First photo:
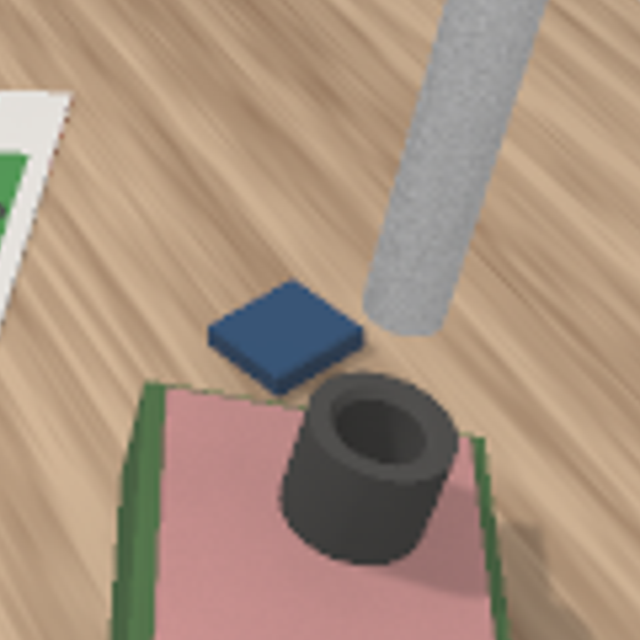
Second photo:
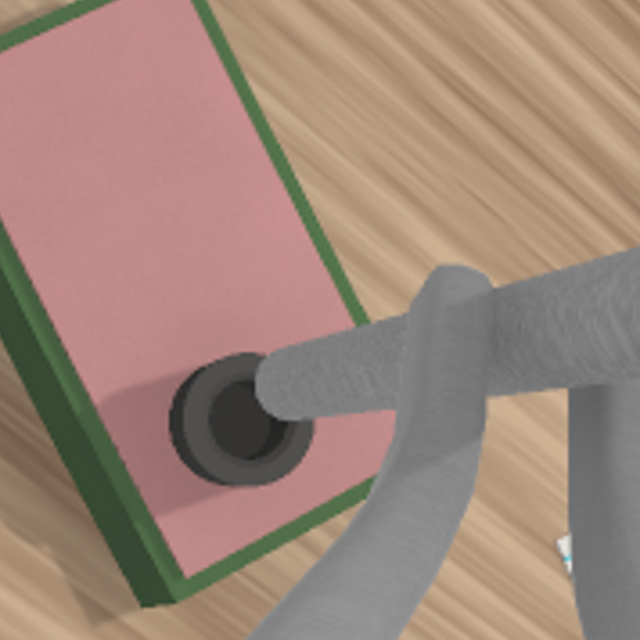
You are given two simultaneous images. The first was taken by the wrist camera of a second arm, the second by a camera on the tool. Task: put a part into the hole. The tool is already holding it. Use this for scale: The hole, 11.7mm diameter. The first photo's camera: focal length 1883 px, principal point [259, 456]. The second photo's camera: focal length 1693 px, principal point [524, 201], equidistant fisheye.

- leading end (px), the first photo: [403, 309]
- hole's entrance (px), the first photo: [383, 425]
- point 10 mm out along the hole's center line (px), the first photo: [405, 366]
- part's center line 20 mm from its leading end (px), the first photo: [446, 166]
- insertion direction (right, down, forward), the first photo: [-0.22, 0.70, 0.67]
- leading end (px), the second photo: [290, 383]
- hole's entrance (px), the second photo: [249, 419]
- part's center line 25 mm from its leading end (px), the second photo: [343, 373]
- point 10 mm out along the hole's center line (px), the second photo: [262, 417]
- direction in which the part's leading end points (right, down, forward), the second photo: [-0.38, 0.15, 0.91]
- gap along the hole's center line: 20.6 mm
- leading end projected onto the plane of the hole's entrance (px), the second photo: [261, 391]
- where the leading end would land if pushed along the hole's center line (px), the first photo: [357, 436]
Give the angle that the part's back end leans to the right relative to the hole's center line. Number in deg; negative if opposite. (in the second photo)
3
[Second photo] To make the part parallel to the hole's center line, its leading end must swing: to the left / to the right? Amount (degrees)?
3 degrees right
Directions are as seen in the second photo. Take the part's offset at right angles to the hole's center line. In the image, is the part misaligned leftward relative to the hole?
No
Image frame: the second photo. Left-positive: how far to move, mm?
1.7 mm
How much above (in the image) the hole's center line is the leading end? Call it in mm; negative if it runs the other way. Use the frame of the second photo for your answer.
4.2
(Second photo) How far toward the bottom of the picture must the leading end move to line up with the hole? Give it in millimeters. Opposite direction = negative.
4.2
